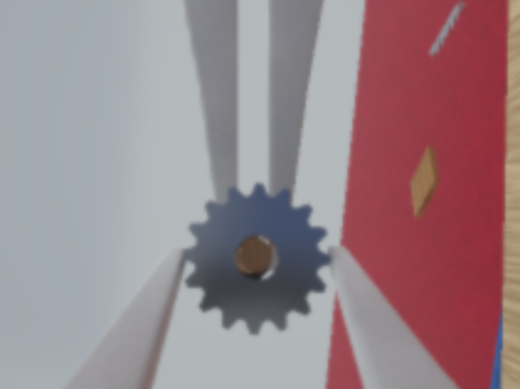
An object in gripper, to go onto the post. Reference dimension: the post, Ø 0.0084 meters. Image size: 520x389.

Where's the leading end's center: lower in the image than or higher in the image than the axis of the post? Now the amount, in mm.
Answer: lower, 1 mm

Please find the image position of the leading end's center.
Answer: (256, 258)

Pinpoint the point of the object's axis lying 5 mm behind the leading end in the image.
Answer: (256, 257)

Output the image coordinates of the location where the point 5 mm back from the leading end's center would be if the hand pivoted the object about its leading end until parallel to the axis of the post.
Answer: (258, 258)

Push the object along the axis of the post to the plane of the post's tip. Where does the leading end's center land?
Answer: (251, 260)

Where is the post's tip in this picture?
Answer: (256, 255)

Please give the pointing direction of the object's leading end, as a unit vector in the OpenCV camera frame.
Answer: [-0.01, 0.23, 0.97]

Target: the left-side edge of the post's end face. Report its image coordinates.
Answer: (239, 255)

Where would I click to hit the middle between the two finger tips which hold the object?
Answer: (256, 255)
